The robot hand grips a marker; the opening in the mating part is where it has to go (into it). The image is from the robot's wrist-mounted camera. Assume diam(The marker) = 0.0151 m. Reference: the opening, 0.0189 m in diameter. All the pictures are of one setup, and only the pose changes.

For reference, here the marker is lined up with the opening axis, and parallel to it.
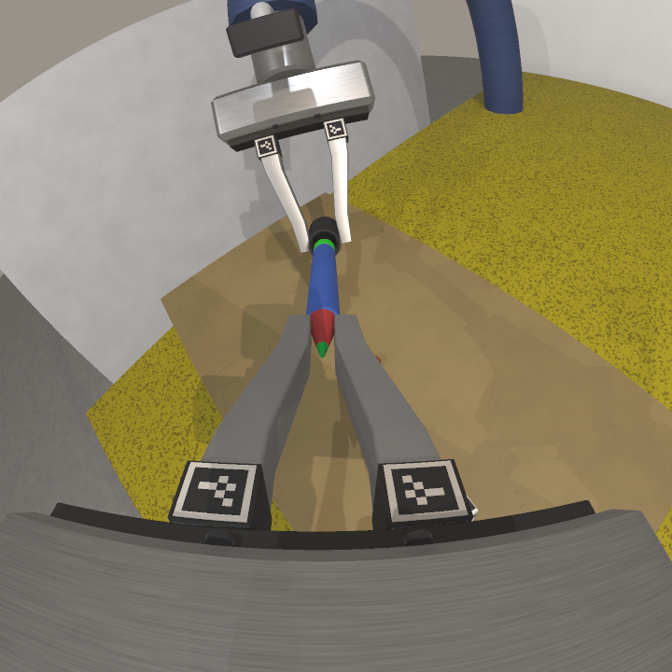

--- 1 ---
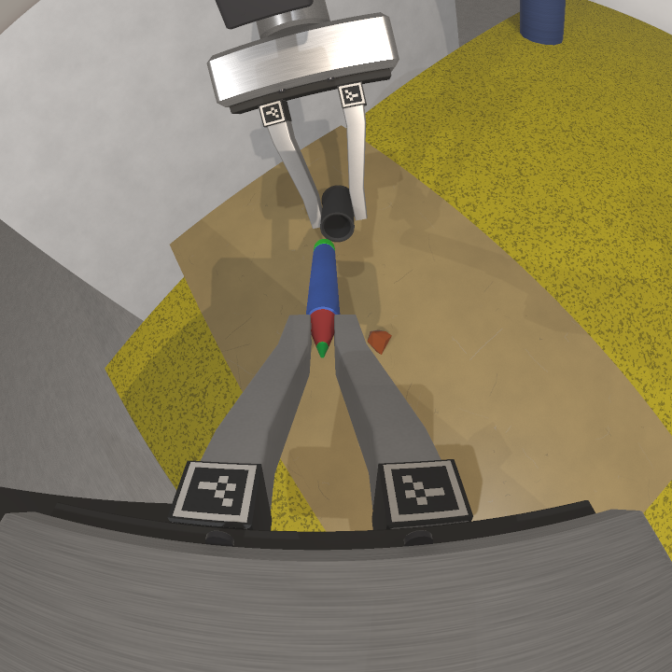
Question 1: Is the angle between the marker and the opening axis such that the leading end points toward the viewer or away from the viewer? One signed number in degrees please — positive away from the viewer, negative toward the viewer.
16.9

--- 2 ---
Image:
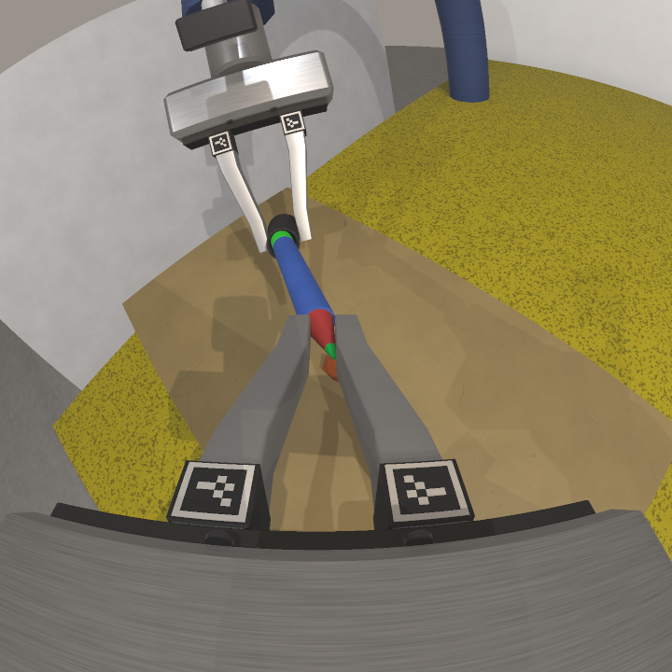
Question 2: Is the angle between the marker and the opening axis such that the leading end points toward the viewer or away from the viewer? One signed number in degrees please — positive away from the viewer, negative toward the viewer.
-1.0

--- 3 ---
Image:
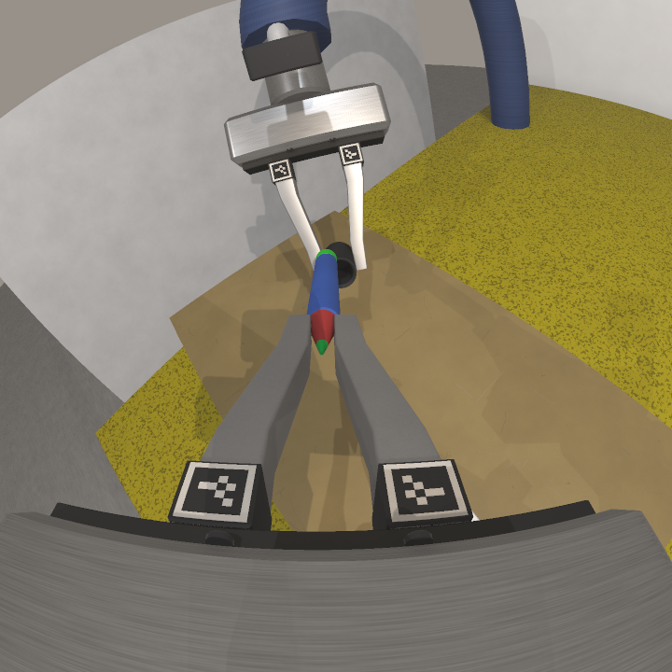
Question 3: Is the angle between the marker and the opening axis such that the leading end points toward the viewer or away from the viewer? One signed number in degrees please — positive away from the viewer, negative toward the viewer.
2.2
